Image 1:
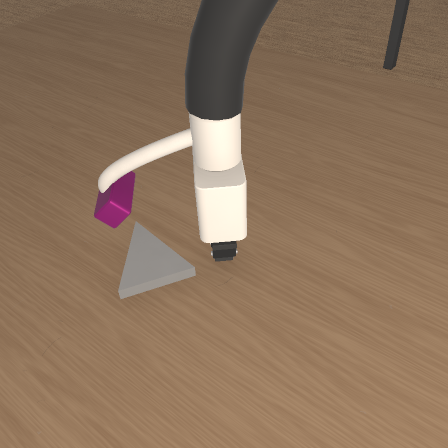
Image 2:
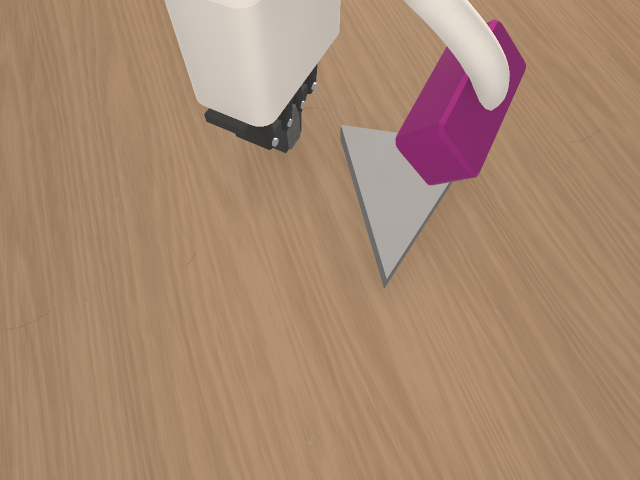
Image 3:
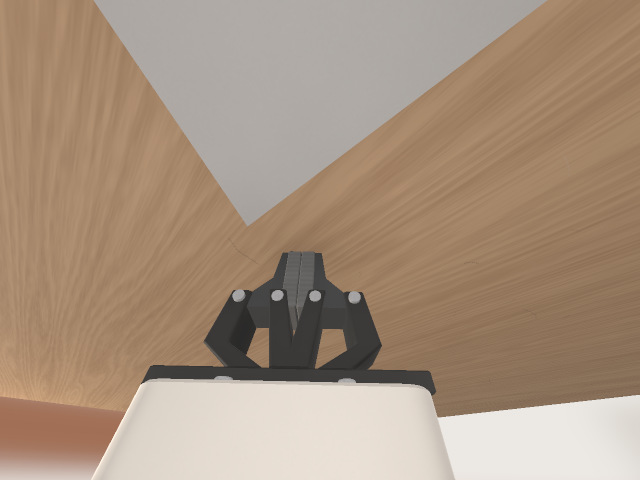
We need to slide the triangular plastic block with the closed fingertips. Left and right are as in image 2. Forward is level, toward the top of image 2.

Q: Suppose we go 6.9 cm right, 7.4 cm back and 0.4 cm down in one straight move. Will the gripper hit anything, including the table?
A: Yes.
